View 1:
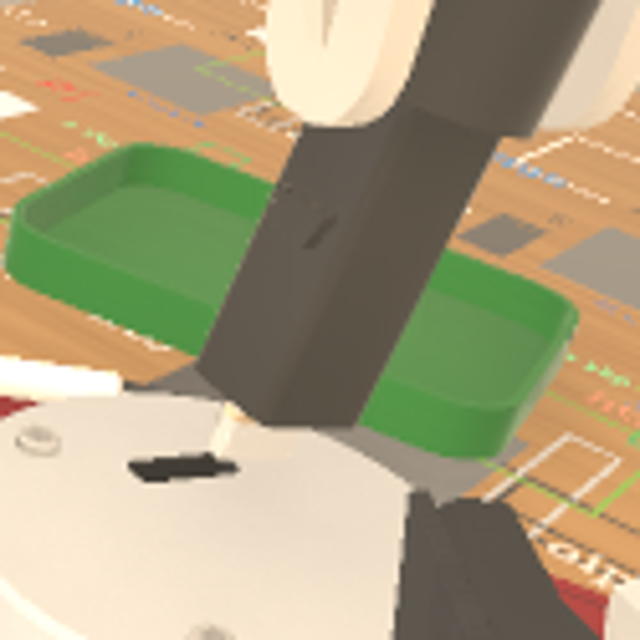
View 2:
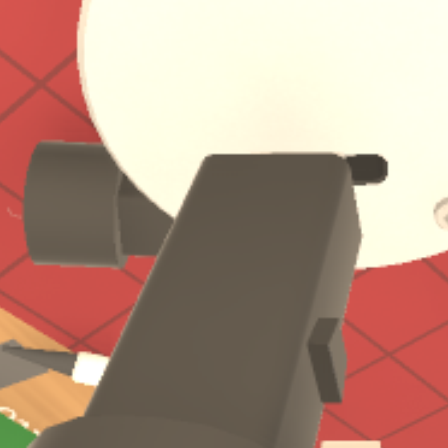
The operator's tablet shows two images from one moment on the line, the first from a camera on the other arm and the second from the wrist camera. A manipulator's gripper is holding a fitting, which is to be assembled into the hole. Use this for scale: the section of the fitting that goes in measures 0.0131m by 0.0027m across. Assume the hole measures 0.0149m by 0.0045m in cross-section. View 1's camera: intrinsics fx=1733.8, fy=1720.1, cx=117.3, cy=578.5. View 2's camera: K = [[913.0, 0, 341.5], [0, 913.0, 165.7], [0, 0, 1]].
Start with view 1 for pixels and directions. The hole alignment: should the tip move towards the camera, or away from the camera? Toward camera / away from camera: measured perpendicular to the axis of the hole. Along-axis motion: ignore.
Away
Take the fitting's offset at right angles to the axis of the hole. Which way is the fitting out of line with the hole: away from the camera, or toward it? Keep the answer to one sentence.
It is out of line toward the camera.
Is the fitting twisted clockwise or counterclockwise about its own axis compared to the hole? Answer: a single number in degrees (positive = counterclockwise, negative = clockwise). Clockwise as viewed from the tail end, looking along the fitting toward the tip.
7.4
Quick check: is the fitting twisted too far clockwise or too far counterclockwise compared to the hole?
counterclockwise
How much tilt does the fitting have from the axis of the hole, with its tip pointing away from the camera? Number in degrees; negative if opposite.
-6.4
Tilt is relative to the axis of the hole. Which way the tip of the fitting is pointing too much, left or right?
It points too much to the left.
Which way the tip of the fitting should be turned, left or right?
It should be turned to the right.
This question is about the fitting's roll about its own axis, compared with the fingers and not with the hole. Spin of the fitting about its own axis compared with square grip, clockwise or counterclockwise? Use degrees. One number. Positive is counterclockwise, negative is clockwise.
7.3
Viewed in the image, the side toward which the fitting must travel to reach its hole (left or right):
Left
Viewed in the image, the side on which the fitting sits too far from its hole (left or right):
Right
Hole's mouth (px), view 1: (183, 467)
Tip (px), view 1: (247, 454)
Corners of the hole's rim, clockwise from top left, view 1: (125, 463), (222, 453), (240, 471), (143, 482)
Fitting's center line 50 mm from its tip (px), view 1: (425, 81)
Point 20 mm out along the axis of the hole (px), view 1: (221, 330)
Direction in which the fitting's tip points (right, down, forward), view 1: [-0.37, 0.81, 0.45]
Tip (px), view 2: (297, 159)
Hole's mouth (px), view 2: (330, 170)
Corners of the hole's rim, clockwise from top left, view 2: (275, 159), (384, 156), (384, 182), (277, 184)
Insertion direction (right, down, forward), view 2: [-0.01, -0.63, 0.77]
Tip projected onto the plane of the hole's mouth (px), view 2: (298, 133)
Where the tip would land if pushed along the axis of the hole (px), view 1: (236, 491)
